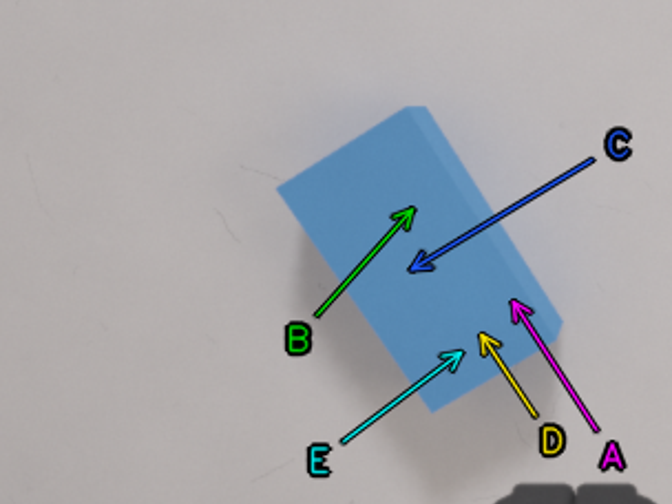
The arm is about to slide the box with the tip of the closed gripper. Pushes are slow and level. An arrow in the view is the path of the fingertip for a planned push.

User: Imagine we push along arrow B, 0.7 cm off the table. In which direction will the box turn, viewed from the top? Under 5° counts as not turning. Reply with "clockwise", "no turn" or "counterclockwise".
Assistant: clockwise
